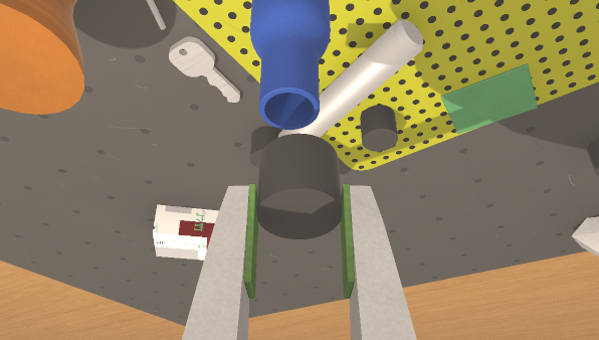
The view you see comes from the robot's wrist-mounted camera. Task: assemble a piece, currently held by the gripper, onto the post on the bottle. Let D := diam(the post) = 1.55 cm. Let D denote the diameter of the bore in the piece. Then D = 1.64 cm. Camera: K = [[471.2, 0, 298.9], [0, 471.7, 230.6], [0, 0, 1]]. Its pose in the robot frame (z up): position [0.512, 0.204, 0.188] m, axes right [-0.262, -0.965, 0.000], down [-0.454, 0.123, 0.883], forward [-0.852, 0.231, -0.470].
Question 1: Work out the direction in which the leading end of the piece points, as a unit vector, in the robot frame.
[-0.11, 0.04, -0.99]
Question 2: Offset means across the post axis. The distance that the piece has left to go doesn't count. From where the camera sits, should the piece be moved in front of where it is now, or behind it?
in front
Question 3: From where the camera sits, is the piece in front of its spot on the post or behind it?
behind
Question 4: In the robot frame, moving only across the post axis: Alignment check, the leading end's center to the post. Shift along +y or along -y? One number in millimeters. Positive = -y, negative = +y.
-0.5
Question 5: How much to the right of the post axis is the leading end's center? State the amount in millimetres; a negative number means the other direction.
2.5
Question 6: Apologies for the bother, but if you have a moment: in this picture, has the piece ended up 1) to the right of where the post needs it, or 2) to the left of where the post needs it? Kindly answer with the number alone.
1
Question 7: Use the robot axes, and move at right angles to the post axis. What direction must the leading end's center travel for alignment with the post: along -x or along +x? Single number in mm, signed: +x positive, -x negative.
7.3
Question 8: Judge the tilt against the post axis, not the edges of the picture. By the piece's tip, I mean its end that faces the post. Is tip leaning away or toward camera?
away
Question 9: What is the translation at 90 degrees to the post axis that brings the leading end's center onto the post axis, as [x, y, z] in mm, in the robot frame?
[7.3, 0.5, 0.0]
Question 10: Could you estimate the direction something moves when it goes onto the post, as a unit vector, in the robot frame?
[0.00, 0.00, -1.00]
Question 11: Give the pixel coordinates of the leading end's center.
(298, 161)
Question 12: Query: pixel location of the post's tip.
(289, 110)
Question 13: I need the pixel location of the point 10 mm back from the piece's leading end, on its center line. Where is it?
(299, 191)
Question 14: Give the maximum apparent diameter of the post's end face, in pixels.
60
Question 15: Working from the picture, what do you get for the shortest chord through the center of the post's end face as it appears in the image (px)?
42
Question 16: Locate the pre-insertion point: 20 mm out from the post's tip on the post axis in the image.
(288, 175)
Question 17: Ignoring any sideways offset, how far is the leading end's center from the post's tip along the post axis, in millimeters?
10.9 mm
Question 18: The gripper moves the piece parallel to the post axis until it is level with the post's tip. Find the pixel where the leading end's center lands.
(298, 128)
